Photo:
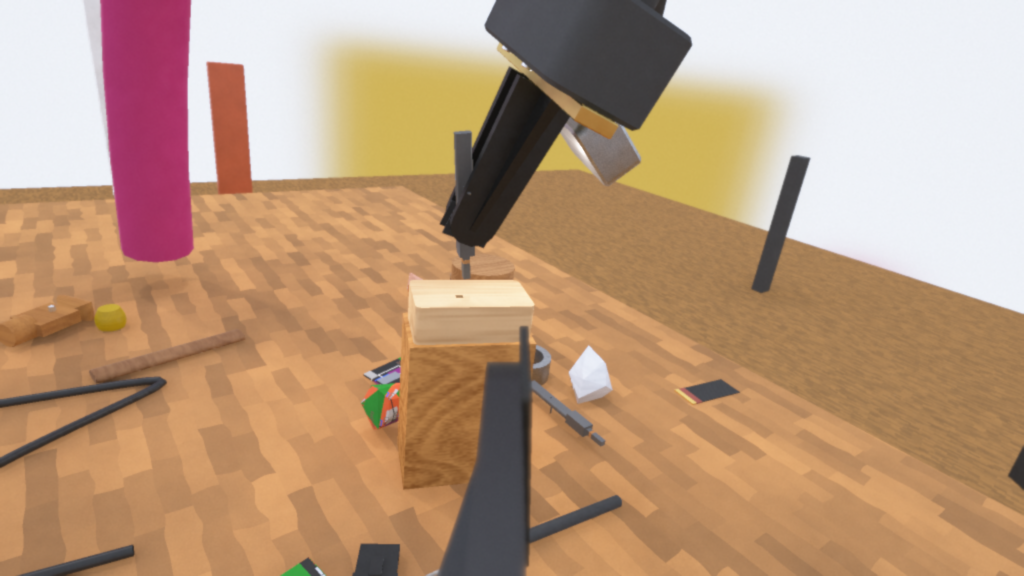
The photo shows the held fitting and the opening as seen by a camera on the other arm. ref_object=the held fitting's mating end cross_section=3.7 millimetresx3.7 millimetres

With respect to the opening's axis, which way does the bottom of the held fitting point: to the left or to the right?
Right
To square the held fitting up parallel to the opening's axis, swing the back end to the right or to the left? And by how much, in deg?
Right, 5.3 degrees
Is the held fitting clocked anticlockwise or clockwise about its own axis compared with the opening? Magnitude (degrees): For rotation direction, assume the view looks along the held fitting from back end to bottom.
Hard to tell from this view: somewhere between 23.0 degrees clockwise and 43.0 degrees anticlockwise. A closer look or another angle would help.
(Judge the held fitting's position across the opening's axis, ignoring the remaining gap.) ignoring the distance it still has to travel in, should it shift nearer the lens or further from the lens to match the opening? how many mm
nearer the lens, 3.8 mm
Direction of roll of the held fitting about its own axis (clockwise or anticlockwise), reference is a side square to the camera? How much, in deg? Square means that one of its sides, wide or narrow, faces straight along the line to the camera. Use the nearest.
Can't tell exactly from this view: somewhere between 35.0 degrees clockwise and 31.0 degrees anticlockwise. I'd look again from closer, or from another side.
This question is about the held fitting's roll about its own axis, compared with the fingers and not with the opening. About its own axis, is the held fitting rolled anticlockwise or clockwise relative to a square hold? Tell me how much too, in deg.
Hard to tell from this view: somewhere between 5.0 degrees clockwise and 62.0 degrees anticlockwise. I'd look again from closer, or from another side.
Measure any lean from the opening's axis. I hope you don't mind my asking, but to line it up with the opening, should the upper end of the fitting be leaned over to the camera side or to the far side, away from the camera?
Far side
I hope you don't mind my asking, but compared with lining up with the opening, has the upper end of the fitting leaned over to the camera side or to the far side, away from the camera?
Camera side
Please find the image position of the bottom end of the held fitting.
(466, 277)
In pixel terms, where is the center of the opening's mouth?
(459, 296)
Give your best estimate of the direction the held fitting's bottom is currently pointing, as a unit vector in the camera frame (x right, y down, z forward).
[-0.03, 0.83, 0.56]
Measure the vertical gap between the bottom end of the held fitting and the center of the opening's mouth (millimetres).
9.7 mm
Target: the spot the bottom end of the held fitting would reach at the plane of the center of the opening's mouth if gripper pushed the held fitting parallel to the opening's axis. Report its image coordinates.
(464, 294)
